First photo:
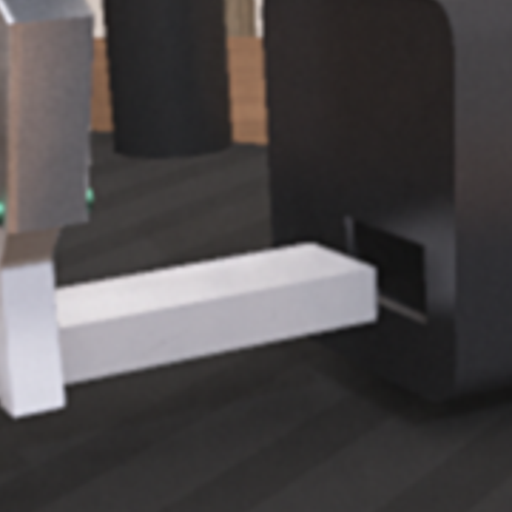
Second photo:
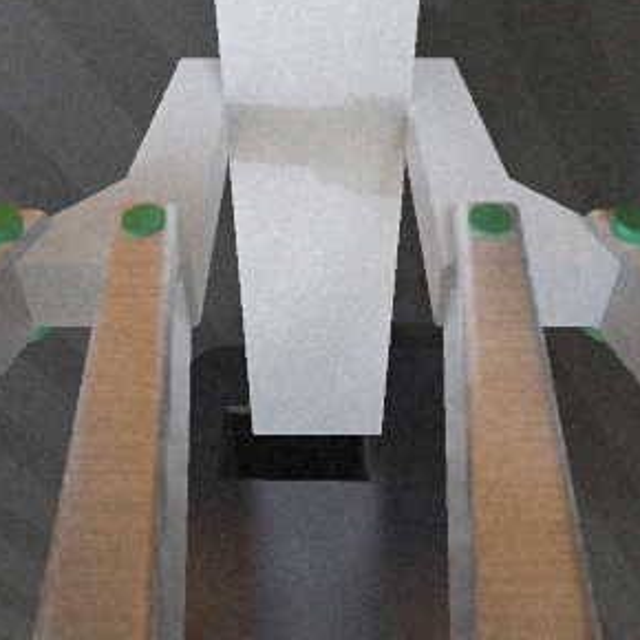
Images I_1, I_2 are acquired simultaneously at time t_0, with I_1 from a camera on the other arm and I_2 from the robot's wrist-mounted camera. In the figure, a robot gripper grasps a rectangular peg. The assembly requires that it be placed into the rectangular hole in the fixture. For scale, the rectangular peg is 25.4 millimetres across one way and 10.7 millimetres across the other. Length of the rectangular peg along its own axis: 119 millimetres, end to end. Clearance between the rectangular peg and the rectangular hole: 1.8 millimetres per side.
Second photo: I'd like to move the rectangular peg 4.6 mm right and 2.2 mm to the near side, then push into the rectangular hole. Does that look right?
No. That move goes the wrong way. Shift the rectangular peg 4.6 mm left and 2.2 mm to the near side. Then push it straight in.
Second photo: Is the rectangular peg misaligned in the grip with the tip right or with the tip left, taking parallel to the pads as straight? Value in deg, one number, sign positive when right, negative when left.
0
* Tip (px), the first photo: (347, 279)
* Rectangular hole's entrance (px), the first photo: (384, 268)
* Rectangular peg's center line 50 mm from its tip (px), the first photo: (124, 322)
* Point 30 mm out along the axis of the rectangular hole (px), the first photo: (255, 292)
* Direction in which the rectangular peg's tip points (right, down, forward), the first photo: [0.88, -0.21, 0.42]
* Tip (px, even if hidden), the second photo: (317, 413)
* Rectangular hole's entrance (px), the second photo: (295, 442)
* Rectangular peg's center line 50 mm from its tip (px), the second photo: (317, 236)
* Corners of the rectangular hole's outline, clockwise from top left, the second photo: (229, 410), (363, 412), (366, 477), (221, 475)
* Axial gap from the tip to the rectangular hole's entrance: 6.4 mm
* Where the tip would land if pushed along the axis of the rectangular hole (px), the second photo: (317, 431)
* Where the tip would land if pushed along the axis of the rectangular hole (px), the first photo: (373, 274)
